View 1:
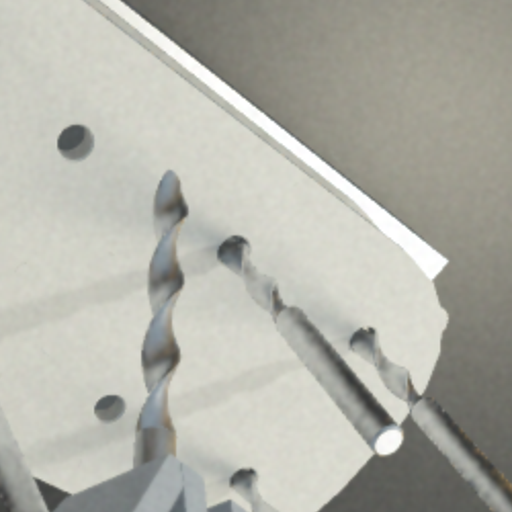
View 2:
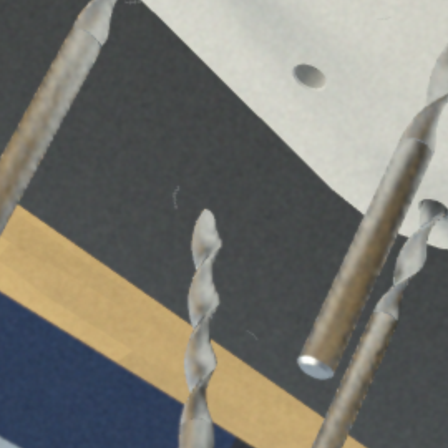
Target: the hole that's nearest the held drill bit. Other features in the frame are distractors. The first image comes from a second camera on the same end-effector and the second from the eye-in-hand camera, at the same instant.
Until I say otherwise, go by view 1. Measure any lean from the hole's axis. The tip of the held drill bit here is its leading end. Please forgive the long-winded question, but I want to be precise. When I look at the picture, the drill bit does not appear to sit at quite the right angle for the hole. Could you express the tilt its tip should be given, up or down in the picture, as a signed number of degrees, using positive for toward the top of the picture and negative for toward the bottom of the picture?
-18°

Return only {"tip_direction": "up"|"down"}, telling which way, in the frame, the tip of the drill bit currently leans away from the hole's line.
{"tip_direction": "up"}

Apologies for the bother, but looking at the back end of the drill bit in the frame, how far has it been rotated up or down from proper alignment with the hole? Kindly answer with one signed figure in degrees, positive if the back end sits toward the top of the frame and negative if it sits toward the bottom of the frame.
-18°

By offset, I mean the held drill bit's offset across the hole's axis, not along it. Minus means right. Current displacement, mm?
-4 mm

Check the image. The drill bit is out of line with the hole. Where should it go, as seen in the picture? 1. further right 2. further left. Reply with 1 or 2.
2

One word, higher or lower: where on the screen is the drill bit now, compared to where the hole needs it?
higher

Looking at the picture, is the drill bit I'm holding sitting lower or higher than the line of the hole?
higher

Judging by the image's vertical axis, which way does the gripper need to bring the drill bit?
Down

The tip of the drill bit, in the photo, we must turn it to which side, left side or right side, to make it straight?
left

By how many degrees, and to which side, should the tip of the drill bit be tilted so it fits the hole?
21° to the left
